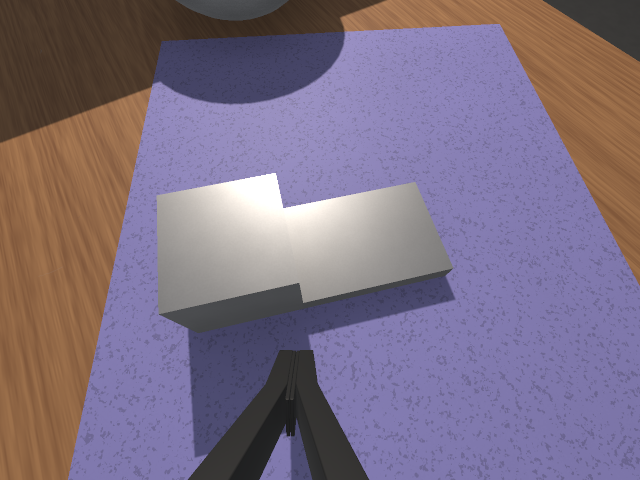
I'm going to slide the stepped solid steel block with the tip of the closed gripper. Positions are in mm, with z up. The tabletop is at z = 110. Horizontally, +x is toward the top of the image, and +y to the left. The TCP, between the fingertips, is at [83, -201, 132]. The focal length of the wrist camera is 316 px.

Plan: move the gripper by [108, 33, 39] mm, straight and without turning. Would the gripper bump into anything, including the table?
Yes.
